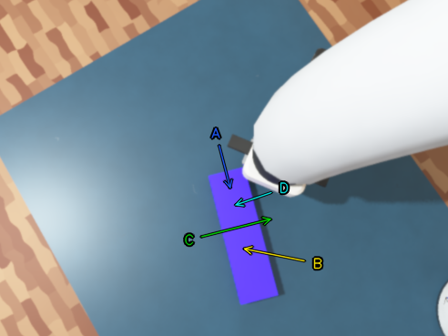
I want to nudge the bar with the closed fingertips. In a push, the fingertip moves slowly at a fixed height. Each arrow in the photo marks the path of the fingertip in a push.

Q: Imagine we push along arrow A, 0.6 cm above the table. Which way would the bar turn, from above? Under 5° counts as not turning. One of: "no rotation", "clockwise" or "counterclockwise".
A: no rotation

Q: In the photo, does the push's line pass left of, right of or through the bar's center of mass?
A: Through it
